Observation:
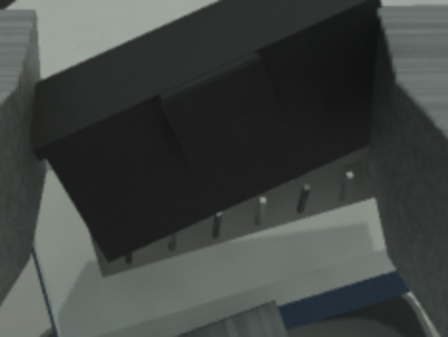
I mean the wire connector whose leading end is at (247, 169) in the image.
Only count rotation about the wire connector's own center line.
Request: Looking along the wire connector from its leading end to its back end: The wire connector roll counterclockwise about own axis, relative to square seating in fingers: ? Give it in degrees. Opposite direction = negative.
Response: -19

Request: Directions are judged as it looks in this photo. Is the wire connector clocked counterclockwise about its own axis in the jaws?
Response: yes

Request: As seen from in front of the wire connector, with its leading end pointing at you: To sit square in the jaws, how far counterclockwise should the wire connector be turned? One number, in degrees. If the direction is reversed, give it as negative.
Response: 19

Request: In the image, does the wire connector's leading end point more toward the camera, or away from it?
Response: away

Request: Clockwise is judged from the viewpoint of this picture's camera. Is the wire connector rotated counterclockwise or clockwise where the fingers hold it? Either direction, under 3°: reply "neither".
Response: counterclockwise
